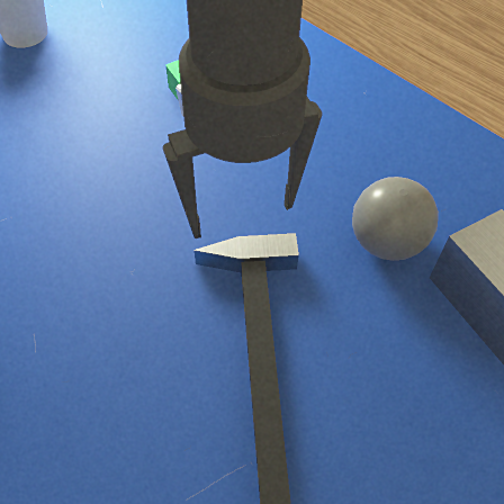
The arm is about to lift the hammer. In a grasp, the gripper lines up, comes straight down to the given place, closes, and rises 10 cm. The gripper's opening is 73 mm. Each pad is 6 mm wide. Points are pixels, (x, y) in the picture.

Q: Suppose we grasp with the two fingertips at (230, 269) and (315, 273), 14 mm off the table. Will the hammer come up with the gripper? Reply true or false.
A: true
